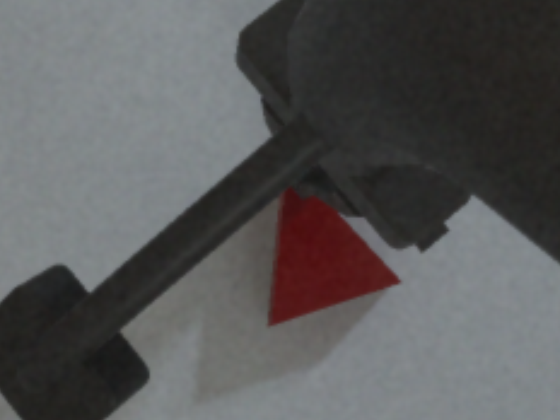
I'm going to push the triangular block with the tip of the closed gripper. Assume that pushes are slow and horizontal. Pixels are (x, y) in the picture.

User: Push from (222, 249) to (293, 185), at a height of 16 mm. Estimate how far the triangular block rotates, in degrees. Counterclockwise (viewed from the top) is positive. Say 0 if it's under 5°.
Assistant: -24
